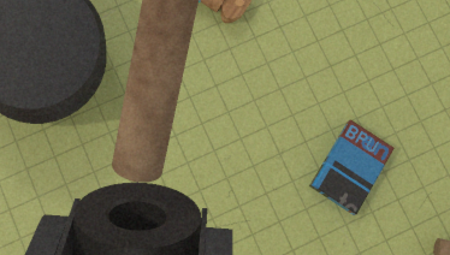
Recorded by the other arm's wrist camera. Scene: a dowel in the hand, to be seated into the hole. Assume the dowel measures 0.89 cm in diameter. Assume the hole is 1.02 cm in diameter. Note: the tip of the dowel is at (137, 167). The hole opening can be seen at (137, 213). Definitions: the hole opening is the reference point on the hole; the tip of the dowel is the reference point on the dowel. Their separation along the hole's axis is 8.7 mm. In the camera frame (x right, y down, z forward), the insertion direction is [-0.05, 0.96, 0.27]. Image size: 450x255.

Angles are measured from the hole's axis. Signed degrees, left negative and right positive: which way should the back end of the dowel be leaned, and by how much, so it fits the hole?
-7.8°
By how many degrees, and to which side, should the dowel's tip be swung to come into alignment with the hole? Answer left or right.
7.8 degrees, right
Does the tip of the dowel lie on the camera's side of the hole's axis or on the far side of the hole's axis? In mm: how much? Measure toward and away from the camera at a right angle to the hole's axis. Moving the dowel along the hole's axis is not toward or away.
0.2 mm to the far side
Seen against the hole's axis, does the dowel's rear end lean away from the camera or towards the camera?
towards
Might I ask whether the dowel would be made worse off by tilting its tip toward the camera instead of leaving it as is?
No
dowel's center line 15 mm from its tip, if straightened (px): (140, 86)
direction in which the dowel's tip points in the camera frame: [-0.18, 0.92, 0.34]
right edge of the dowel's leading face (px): (162, 171)
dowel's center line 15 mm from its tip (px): (152, 91)
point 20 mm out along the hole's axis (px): (141, 107)
